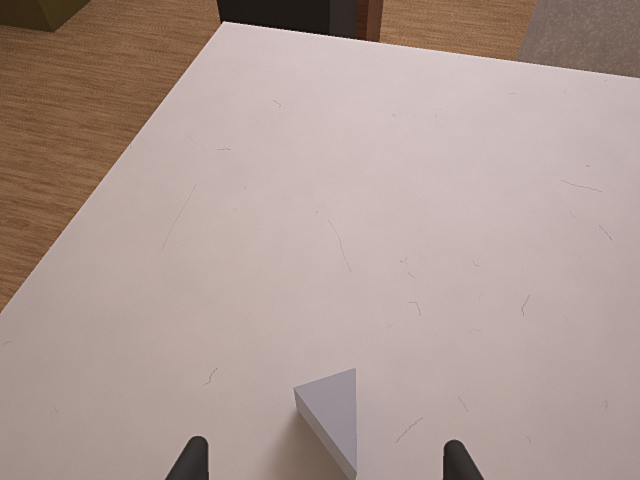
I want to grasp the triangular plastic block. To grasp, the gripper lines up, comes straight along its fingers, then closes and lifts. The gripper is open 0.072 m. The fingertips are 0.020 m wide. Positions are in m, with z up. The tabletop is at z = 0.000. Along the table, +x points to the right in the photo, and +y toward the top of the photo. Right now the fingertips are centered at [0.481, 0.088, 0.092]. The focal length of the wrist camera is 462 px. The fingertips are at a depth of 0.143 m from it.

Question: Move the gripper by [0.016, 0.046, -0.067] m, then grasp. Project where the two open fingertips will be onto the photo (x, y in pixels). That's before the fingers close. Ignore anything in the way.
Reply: [284, 391] and [432, 393]

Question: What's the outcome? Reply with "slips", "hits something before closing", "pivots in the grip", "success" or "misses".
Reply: success

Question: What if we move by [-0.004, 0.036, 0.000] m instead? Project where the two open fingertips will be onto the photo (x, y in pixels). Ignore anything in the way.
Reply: [213, 356] and [415, 358]
